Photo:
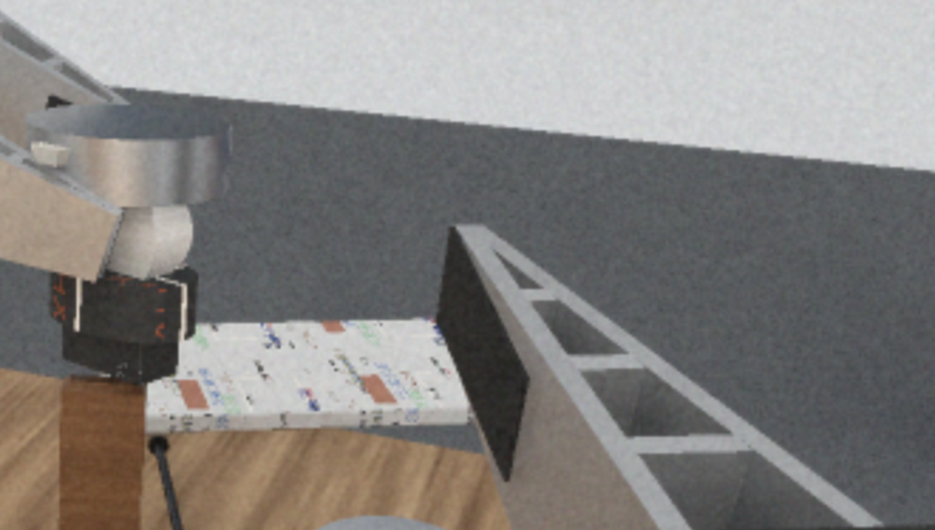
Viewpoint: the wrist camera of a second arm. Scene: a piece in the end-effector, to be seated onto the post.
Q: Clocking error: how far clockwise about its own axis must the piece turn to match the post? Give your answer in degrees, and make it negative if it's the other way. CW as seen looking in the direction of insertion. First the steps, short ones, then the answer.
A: Across its bottom, its midline runs from [80, 352] to [159, 380]
Matched to the post, that would run from [64, 363] to [173, 369]
So it's rolled about 39° clockwise
So: -39
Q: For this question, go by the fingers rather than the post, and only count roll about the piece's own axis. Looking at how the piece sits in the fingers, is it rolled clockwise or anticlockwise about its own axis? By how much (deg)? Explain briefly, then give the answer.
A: Across its bottom, its midline runs from [80, 352] to [159, 380]
Square in the fingers, that would run from [68, 358] to [170, 375]
So it's rolled about 21° clockwise
So: 21 degrees clockwise
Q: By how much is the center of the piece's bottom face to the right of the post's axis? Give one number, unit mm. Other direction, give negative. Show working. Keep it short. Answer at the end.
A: Bottom at [118, 366], post at [104, 379]
Gap along the axis ≈ 3.1 mm
Pushed straight on, it lands at [118, 381]
Its miss has a component of 14.1 px to the right
Scale that way ≈ 5.1 px/mm
Offset = 14.1 / 5.1 = 2.8 mm
So: 2.8
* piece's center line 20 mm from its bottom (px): [122, 267]
